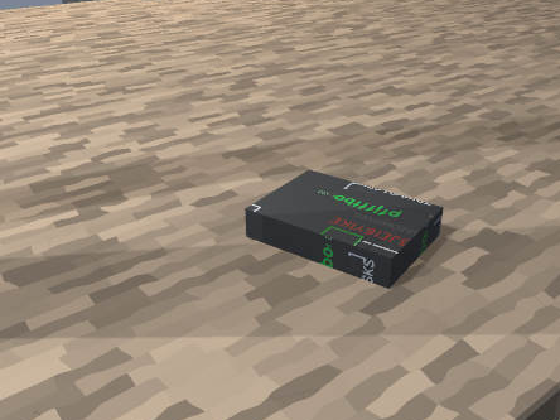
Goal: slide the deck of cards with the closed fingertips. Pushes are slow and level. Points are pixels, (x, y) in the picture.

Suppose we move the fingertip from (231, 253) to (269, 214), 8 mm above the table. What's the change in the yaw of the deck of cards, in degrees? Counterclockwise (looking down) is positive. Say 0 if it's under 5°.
-21
